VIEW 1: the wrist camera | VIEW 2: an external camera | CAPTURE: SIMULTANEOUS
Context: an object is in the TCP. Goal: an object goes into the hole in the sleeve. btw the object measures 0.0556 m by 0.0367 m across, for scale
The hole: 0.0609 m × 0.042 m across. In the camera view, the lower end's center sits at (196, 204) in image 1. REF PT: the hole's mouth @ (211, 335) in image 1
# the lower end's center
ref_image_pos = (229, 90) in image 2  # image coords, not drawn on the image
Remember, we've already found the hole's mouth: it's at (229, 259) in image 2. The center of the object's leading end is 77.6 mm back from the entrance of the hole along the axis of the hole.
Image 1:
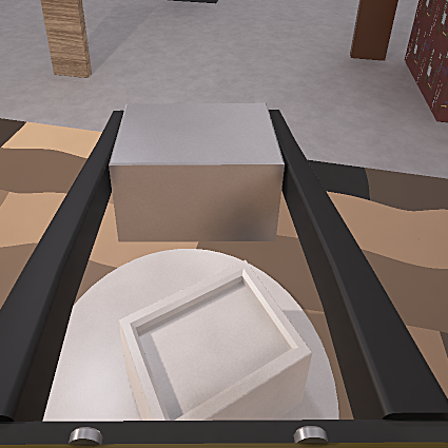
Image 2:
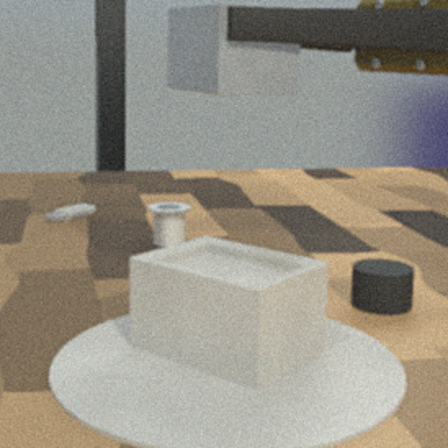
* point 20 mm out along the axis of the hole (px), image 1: (212, 308)
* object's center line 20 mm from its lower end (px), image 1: (196, 164)
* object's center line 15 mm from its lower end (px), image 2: (230, 56)
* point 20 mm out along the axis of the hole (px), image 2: (230, 216)
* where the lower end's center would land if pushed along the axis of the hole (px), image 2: (226, 264)
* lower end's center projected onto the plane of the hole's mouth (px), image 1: (197, 325)
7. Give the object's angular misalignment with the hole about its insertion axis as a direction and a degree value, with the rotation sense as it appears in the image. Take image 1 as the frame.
clockwise 27.0 deg
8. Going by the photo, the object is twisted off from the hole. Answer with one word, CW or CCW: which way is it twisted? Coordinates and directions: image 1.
CW
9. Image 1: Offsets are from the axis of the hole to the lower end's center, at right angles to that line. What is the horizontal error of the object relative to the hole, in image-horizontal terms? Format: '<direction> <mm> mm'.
left 6.8 mm
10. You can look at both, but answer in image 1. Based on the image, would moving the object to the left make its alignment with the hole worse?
Yes
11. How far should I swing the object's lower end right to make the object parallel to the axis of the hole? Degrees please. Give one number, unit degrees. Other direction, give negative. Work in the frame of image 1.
0.0
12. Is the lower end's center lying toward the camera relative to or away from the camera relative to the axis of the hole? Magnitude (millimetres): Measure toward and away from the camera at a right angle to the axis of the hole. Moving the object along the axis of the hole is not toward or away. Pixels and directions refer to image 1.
4.5 mm away
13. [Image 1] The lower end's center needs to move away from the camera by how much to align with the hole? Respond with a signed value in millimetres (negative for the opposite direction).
-4.5
